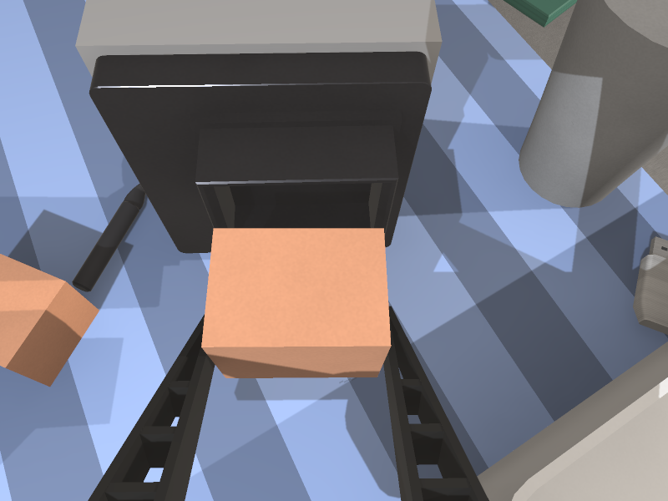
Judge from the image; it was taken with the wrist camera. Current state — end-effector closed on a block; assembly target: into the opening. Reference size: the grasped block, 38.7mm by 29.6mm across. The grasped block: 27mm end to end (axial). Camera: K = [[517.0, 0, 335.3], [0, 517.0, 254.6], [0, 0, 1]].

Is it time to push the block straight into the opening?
Yes. It's lined up and straight, so guide it straight in.

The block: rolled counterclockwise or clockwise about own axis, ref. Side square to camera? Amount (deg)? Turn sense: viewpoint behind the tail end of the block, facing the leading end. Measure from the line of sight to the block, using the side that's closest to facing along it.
3° counterclockwise
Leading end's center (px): (301, 256)
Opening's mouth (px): (300, 221)
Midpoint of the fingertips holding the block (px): (300, 316)
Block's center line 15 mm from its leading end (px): (300, 312)
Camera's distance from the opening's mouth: 13.6 cm
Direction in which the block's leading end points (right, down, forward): [-0.01, -0.90, 0.43]
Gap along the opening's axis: 10.0 mm
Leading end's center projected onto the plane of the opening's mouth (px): (300, 221)
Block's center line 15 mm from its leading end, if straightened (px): (302, 312)
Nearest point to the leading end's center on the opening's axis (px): (301, 255)
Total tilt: 2°
